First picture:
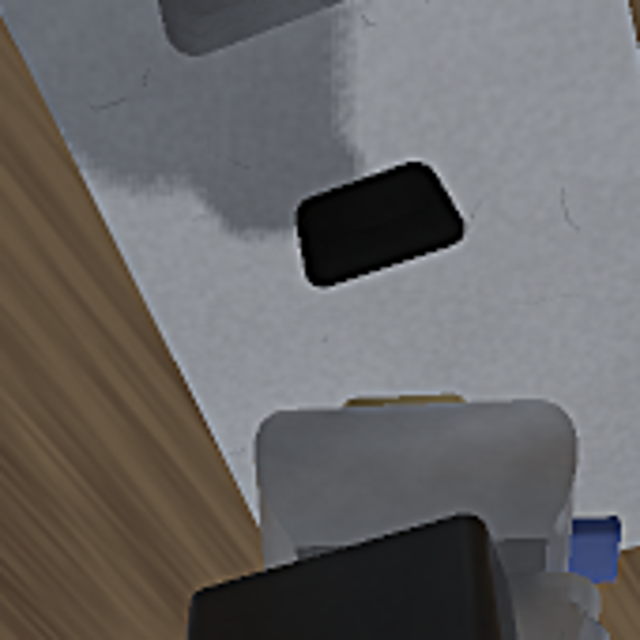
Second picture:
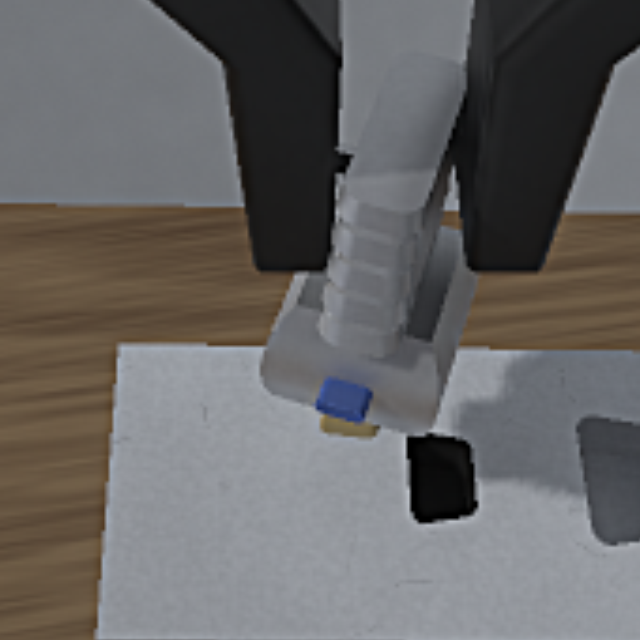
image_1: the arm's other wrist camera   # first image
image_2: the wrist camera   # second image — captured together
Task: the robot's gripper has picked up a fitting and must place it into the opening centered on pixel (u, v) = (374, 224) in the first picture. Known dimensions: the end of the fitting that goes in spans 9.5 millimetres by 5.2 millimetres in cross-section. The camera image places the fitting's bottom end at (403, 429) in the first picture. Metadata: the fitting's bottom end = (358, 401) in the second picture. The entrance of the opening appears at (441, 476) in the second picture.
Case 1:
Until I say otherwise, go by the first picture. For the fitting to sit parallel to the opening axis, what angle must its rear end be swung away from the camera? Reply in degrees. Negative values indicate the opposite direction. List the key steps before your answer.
If it were straight, the fitting would be seen about 36° from end-on
It's seen about 34° from end-on
Its rear end leans 36 - 34 = 2° nearer to the camera, so its leading end points further from the camera
So: 2

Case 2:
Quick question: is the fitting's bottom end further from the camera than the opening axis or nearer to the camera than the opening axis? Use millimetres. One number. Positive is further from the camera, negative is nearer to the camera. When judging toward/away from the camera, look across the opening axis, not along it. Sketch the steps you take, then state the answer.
The first picture: leading end at (403, 429), opening at (374, 224)
The second picture: leading end at (358, 401), opening at (441, 476)
Let g be the gap along the axis, d the offset away from the first picture's camera, and s the offset to the right in the first picture
s ≈ 0.5 mm
In the first picture it looks 12.6 mm out along the axis: 0.48 g + 0.88 d - 0.01 s = 12.6
In the second picture it looks 5.2 mm out along the axis: 0.56 g - 0.83 s = 5.2
Solving: g = 10.0 mm, d = 8.9 mm
So: 8.9

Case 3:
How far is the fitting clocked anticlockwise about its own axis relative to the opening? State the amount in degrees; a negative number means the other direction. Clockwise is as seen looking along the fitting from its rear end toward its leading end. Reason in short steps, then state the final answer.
Across its leading end, its midline runs from (332, 433) to (474, 426)
Matched to the opening, that would run from (336, 450) to (472, 408)
So it's rolled about 18° clockwise
So: -18

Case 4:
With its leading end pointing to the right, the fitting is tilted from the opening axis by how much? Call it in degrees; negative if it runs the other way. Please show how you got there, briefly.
Leading end at (403, 429)
10 mm back along its center line: (411, 526)
If it were straight, that would be at (413, 531)
The difference has a component of 1.3 px to the left
At about 17.39 px/mm, that's 1.3 / 17.39 = 0.1 mm
Its rear end leans asin(0.1 / 10) = 1° that way, so its leading end points to the right
So: 1

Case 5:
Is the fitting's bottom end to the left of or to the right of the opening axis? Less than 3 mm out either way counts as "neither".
neither
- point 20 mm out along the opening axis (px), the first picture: (391, 405)
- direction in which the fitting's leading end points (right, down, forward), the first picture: [0.02, -0.66, 0.75]
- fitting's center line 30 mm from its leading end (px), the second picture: (400, 172)
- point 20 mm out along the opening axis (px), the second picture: (467, 349)
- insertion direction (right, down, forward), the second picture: [-0.02, 0.61, 0.79]
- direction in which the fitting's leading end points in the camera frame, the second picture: [-0.06, 0.61, 0.79]
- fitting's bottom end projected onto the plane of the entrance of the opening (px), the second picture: (351, 462)
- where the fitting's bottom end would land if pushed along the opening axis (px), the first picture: (394, 341)

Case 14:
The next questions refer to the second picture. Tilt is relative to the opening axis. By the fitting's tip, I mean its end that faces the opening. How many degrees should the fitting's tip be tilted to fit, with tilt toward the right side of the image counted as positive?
2°
